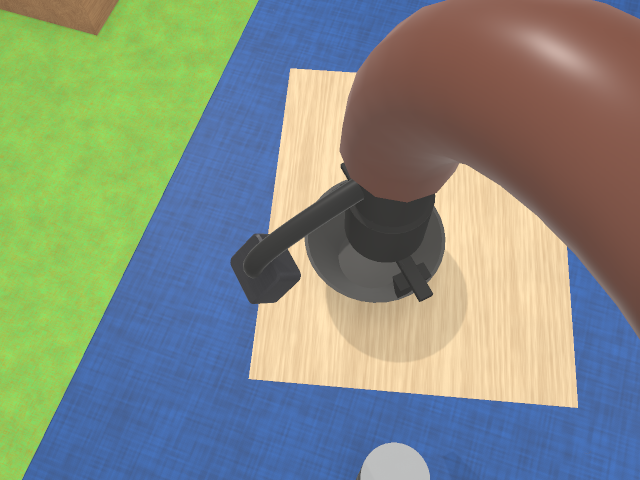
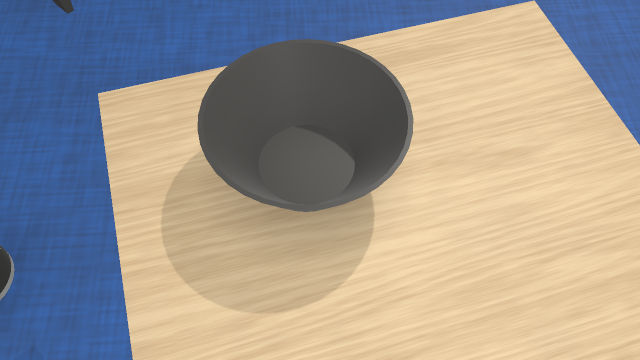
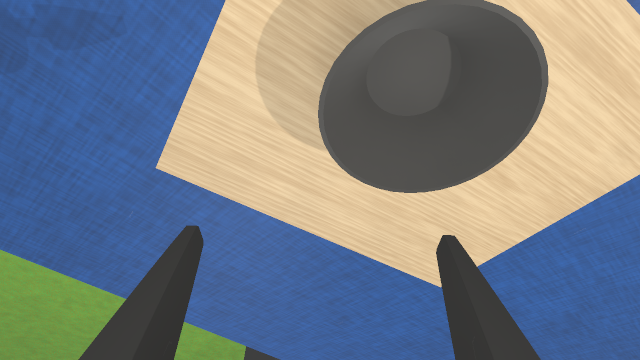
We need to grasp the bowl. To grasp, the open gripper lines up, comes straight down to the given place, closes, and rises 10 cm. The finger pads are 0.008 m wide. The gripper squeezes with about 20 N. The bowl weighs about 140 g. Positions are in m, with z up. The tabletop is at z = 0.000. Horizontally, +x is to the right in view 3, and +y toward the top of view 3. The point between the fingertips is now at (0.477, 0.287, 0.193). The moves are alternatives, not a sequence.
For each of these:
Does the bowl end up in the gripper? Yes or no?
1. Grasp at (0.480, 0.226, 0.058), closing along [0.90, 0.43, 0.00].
No
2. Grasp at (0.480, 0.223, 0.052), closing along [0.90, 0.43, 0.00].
No
